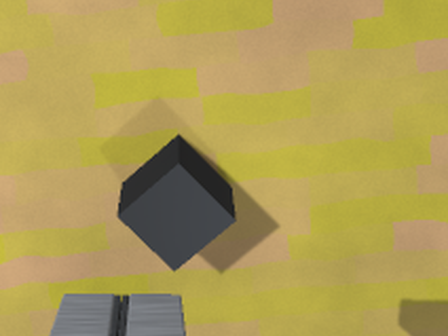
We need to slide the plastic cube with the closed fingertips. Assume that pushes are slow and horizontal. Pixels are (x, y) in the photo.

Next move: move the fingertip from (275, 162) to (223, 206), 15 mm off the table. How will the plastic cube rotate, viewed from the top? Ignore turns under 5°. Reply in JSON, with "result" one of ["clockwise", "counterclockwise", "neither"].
{"result": "clockwise"}
